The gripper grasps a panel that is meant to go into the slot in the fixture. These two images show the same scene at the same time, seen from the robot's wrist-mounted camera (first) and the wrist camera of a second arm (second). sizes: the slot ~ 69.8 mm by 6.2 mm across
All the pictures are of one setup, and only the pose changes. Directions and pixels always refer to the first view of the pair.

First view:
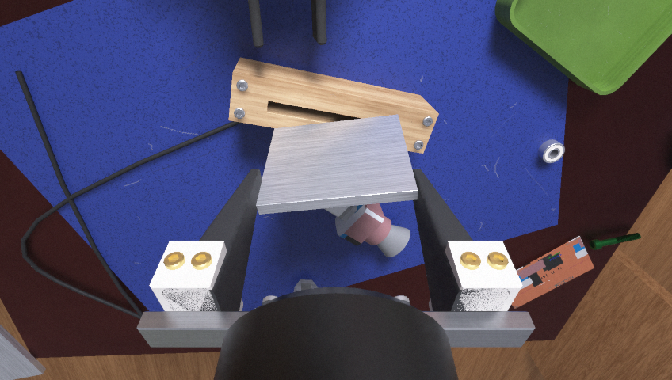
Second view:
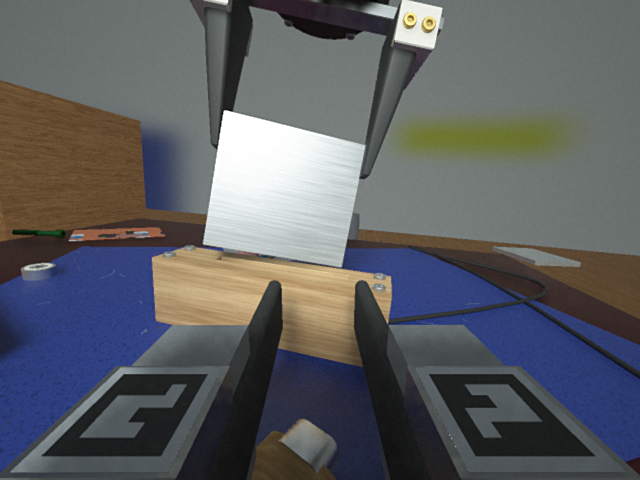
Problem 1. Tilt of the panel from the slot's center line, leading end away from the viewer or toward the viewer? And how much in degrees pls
Toward, 7°
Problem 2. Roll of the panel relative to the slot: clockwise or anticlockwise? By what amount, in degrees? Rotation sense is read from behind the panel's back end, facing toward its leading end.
Anticlockwise, 21°
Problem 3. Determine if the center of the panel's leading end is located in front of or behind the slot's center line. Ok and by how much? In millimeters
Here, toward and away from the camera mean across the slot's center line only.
Behind, 3.4 mm
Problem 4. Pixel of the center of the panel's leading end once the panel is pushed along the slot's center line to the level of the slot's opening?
[334, 122]
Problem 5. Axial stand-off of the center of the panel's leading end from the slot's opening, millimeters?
5.0 mm

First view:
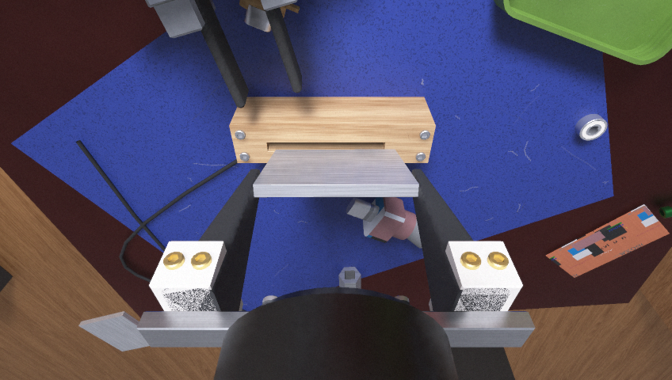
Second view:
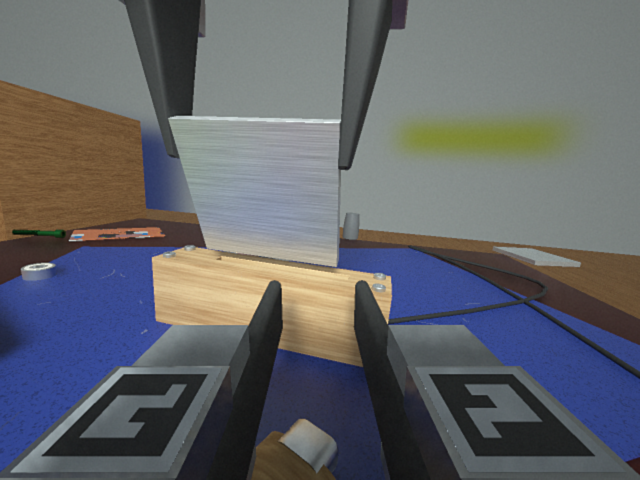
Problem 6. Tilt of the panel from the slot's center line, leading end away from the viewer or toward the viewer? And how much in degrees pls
Away, 21°
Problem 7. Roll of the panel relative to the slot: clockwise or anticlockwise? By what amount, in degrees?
0°
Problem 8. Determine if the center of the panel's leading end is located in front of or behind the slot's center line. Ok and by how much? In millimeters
Behind, 0.7 mm
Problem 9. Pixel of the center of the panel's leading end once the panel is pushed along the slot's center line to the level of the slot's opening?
[335, 148]
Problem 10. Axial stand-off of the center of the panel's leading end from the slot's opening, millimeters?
5.8 mm

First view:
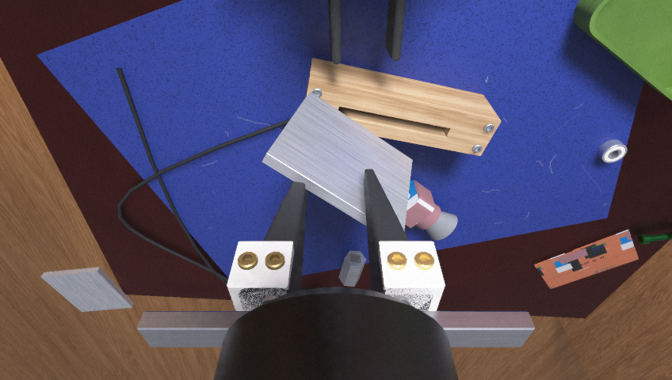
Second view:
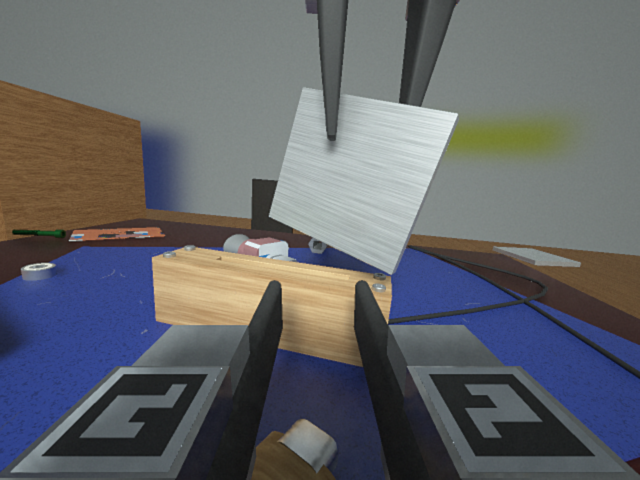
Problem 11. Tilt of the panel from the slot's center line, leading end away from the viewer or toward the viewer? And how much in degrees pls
Away, 5°
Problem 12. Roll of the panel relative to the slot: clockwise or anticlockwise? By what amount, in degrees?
Clockwise, 18°
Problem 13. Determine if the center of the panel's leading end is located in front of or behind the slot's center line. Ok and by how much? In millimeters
In front, 9.3 mm
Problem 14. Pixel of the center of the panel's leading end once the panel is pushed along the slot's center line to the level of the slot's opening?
[358, 115]
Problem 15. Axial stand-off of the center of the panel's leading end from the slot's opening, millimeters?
16.0 mm
